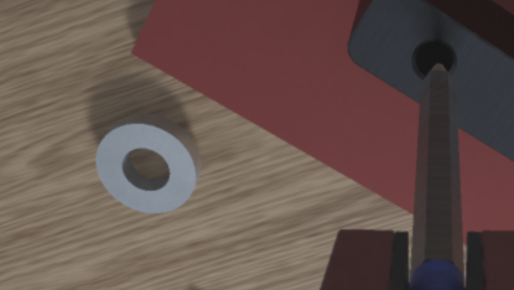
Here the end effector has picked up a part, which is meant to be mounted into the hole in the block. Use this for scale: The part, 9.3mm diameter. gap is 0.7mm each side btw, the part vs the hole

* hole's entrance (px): (434, 61)
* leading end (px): (438, 63)
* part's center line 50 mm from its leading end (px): (438, 129)
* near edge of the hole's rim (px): (434, 42)
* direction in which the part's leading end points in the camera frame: [0.00, -0.53, 0.85]
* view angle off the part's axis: 17°
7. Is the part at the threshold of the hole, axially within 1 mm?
yes
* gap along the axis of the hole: 0.2 mm
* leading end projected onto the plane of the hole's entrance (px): (438, 62)
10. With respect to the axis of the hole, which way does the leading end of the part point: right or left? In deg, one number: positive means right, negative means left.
0
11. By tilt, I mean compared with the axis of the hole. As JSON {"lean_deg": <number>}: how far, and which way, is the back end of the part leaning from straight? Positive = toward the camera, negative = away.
{"lean_deg": 2}
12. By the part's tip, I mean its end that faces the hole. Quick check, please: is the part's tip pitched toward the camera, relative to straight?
No
